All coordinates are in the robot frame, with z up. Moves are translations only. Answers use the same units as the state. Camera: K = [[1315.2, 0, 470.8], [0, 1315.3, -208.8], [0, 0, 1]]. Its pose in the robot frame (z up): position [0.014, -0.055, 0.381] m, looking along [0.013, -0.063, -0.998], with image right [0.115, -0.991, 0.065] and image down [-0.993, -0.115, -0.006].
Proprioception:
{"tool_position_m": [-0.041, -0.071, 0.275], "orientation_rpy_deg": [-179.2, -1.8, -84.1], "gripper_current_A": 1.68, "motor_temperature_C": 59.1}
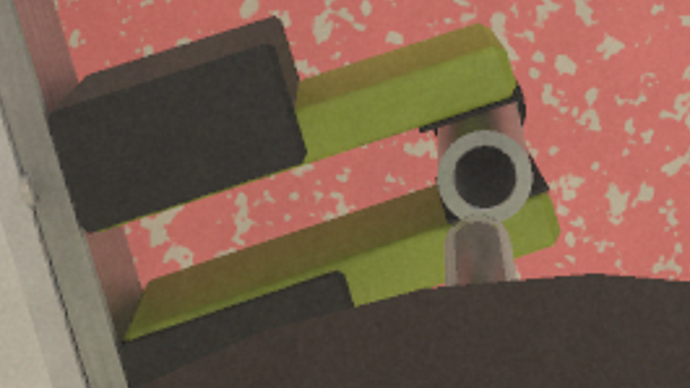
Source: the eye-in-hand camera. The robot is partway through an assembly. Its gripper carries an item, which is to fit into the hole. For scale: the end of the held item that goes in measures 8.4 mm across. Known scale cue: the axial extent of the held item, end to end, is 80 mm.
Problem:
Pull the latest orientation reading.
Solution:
[-179.2, -1.8, -84.1]
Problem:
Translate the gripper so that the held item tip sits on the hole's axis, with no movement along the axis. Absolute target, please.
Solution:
[-0.040, -0.073, 0.275]
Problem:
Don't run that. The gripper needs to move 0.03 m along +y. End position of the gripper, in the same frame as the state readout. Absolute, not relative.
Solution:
[-0.041, -0.041, 0.275]
